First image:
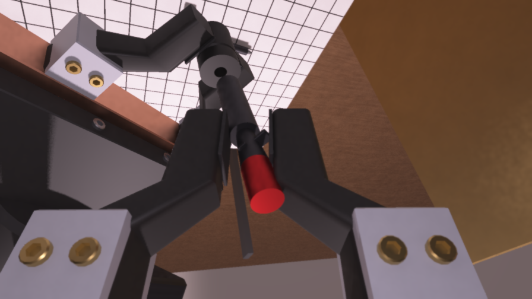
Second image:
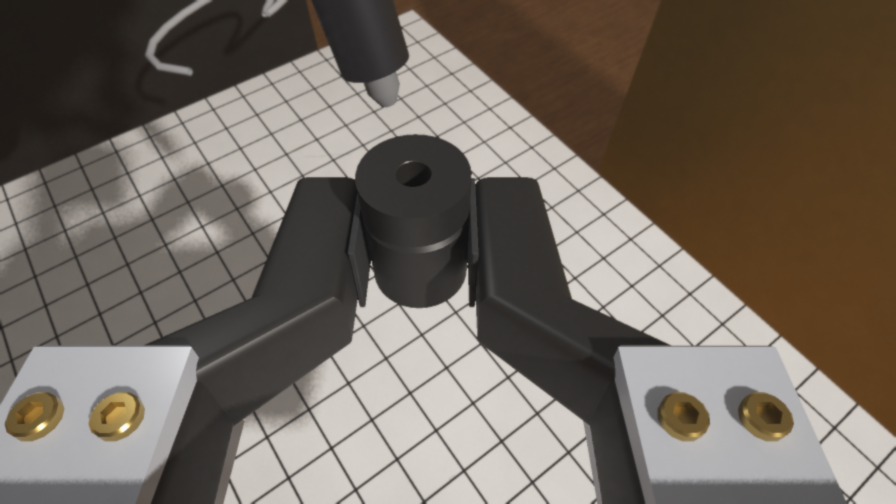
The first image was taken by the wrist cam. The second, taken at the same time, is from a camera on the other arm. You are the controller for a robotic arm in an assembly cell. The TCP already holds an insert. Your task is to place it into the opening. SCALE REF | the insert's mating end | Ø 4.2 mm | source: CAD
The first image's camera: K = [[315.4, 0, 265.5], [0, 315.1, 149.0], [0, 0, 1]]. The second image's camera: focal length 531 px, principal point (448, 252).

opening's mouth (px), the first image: (220, 72)
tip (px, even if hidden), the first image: (226, 80)
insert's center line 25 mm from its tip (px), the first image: (238, 116)
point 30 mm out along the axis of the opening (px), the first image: (235, 131)
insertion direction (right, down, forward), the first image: [-0.25, -0.78, 0.58]
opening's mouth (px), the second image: (413, 173)
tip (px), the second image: (388, 102)
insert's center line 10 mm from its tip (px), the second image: (360, 23)
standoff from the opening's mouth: 9 mm
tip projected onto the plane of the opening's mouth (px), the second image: (394, 158)
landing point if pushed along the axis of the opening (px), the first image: (222, 63)
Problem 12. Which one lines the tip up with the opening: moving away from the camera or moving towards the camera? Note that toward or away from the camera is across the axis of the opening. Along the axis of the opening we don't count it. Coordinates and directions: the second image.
towards
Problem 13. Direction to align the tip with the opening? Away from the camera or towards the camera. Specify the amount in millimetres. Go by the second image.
3 mm towards
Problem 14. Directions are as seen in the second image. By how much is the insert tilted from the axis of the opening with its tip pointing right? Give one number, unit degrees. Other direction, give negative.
12
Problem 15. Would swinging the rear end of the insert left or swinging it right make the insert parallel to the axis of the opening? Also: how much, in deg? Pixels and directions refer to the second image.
12° right
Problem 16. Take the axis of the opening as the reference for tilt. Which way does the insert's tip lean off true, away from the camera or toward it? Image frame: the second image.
Toward
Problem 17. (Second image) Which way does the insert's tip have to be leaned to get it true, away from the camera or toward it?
Away
